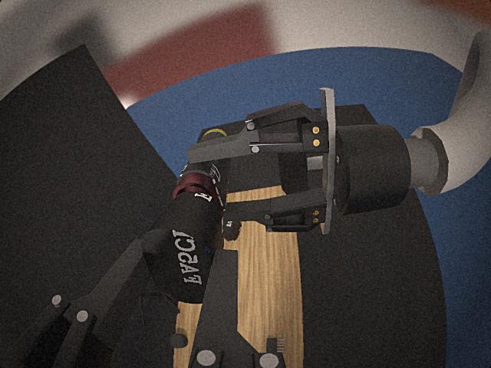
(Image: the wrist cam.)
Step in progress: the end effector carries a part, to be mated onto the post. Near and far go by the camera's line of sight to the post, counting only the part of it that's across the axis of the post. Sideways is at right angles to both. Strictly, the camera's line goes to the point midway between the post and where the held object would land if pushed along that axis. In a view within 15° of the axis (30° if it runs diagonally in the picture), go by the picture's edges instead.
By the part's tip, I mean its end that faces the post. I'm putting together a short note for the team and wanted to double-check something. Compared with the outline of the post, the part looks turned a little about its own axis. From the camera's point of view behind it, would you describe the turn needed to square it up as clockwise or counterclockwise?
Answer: Counterclockwise
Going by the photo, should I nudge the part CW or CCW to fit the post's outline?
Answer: Nudge it 14° CCW.
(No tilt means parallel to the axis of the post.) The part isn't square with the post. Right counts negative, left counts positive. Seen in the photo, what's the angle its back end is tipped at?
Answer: 6°
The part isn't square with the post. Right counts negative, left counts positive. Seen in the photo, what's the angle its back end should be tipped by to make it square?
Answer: -6°
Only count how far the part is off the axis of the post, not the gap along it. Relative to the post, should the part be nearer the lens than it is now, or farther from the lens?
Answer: Farther
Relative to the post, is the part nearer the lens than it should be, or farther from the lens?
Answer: Nearer
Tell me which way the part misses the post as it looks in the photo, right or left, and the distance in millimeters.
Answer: Right, 3.0 millimeters
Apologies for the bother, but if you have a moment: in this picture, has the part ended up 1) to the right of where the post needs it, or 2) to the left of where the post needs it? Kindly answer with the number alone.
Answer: 1
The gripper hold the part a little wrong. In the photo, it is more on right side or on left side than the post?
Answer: Right side
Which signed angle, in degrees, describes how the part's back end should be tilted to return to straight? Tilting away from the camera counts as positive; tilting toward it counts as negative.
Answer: +9°
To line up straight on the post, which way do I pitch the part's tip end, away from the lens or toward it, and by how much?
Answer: Toward the lens, 9°
